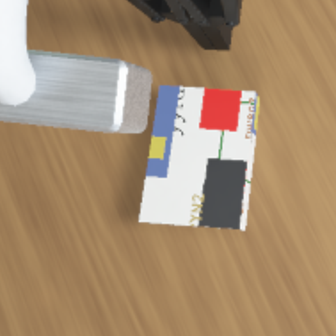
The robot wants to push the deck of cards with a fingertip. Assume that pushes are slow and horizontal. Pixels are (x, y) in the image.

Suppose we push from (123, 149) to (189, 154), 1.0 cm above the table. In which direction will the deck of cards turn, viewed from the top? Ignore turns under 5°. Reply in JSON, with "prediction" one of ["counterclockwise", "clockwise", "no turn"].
{"prediction": "no turn"}
